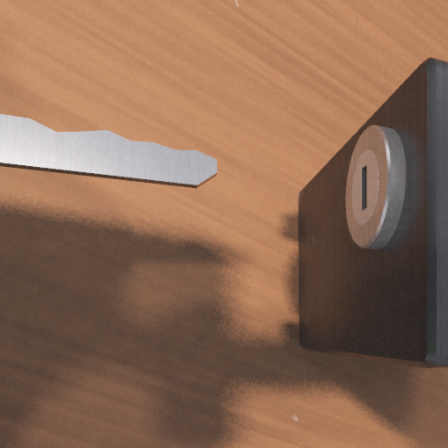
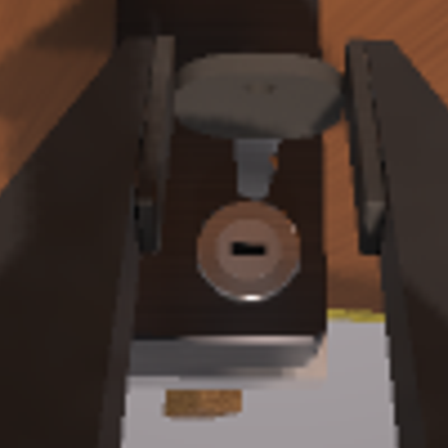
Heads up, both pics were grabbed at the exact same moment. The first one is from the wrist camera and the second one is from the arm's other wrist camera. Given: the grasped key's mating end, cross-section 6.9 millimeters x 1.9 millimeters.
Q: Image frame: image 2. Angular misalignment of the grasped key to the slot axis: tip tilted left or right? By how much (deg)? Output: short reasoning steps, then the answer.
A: Tip at (256, 193)
50 mm back along its center line: (260, 76)
If it were straight, that would be at (260, 76)
The difference has a component of 0.0 px right
At about 7.51 px/mm, that's 0.0 / 7.51 = 0.0 mm
Its rear end leans asin(0.0 / 50) = 0° that way
=> 0 degrees

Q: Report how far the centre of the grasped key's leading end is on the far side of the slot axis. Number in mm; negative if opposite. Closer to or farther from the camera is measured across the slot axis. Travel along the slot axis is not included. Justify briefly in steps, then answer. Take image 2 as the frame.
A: Image 2: tip at (256, 193), slot at (248, 249)
Image 1: tip at (216, 167), slot at (364, 188)
Let g be the gap along the axis, d the offset away from image 2's camera, and s the offset to the right in image 2
s ≈ 1.3 mm
In image 2 it looks 10.0 mm out along the axis: 0.26 g + 0.97 d - 0.01 s = 10.0
In image 1 it looks 24.3 mm out along the axis: 0.94 g + 0.34 d + 0.1 s = 24.3
Solving: g = 24.3 mm, d = 3.8 mm
=> 3.8
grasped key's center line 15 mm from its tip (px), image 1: (110, 153)
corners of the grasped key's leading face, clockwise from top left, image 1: (217, 159), (217, 172), (216, 175), (216, 163)
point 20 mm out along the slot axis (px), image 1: (247, 172)
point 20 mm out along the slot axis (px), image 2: (248, 220)
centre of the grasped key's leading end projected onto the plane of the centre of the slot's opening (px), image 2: (255, 230)
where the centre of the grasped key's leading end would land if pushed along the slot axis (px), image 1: (356, 186)
